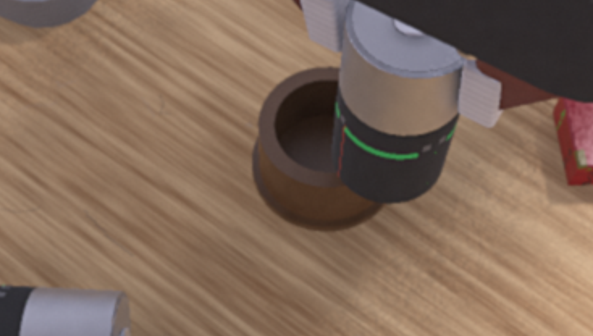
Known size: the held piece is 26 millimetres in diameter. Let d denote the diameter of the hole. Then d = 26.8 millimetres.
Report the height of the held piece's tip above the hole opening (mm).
6.9 mm
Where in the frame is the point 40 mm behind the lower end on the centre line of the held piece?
(409, 51)
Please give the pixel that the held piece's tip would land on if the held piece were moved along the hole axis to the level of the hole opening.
(384, 169)
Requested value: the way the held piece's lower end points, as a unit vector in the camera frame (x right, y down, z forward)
[0.03, 0.44, 0.90]
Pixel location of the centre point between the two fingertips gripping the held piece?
(408, 64)
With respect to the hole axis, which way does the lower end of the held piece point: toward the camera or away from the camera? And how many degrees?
0°
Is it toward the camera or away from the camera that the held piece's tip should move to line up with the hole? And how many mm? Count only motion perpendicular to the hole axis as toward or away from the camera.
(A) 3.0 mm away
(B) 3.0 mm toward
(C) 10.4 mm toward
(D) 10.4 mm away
D
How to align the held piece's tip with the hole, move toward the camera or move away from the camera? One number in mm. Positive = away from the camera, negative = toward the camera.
10.4
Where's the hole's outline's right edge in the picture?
(383, 132)
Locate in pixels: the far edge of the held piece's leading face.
(393, 108)
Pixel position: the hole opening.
(328, 124)
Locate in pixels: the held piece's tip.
(387, 155)
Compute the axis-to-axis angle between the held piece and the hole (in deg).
0°
